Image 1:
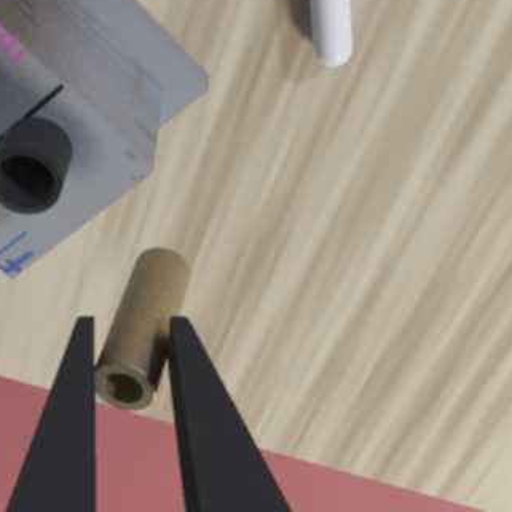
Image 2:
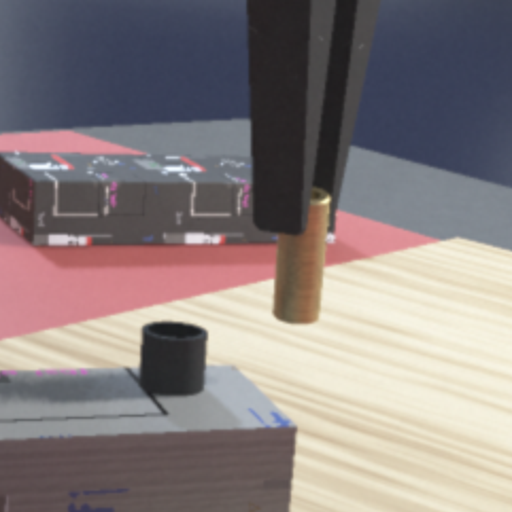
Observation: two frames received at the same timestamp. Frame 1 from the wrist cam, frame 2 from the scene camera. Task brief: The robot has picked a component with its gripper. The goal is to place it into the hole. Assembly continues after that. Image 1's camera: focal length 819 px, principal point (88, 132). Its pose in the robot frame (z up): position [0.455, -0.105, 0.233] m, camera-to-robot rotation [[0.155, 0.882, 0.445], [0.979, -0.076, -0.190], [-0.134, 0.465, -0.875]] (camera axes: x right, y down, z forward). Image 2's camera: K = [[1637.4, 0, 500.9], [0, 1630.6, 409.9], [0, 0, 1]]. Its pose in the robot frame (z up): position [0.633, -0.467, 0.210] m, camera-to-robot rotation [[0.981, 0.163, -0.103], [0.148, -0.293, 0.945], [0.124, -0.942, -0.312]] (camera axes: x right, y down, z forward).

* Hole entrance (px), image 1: (24, 182)
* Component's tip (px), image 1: (162, 270)
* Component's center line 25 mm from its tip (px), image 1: (129, 370)
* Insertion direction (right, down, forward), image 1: [0.13, -0.46, 0.88]
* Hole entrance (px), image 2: (175, 330)
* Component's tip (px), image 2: (296, 314)
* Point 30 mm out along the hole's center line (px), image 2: (184, 191)
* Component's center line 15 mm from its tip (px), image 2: (300, 253)
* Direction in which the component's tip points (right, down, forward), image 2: [-0.13, 0.87, 0.47]
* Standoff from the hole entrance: 1.0 mm
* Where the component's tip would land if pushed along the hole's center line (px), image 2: (295, 319)
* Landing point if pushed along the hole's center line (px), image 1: (163, 266)

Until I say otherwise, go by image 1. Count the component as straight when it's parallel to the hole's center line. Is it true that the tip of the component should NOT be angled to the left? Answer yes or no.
no

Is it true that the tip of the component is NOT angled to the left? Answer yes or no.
yes

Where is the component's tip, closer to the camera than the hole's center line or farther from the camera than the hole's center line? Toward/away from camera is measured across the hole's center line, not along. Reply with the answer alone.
Farther

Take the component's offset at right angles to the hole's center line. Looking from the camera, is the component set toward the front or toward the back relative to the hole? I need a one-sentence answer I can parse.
It is set toward the back.

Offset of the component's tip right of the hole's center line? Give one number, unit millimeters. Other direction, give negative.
28.2

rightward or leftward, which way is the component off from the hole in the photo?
rightward

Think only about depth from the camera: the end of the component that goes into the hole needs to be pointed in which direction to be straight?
Away from the camera
